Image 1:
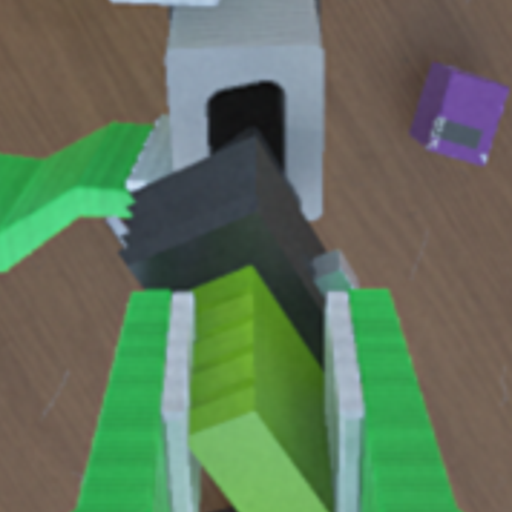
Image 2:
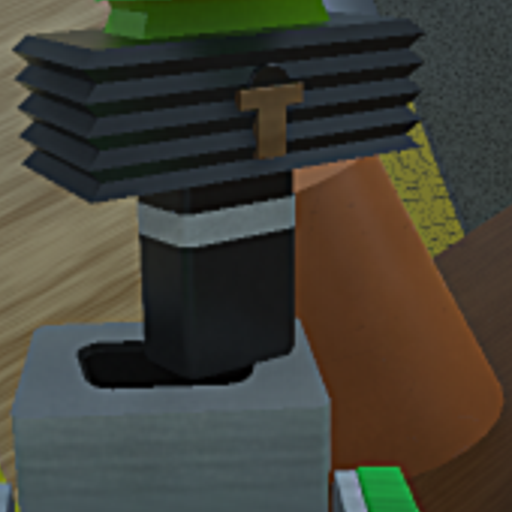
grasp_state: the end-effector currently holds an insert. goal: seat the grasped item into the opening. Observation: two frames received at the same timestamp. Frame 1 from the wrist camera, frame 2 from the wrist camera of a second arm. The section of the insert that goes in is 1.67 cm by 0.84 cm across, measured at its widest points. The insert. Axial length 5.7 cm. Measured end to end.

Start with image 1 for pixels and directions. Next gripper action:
Twist the insert 26.5° clockwise, as seen from its rear end. Shift the insert 1 mm to the left and 6 mm toward the viewer. Then slide it straight in.
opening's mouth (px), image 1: [246, 138]
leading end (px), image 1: [256, 172]
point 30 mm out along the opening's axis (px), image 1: [248, 265]
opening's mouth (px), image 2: [168, 361]
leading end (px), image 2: [225, 353]
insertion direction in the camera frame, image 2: [0.04, 0.97, 0.25]
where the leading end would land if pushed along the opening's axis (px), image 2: [225, 354]
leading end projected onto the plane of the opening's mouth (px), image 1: [256, 172]

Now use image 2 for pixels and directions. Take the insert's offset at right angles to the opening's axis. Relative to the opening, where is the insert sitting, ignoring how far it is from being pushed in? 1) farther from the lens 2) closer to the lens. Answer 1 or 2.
1

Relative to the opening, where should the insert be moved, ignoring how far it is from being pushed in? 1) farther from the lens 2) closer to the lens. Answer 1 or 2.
2
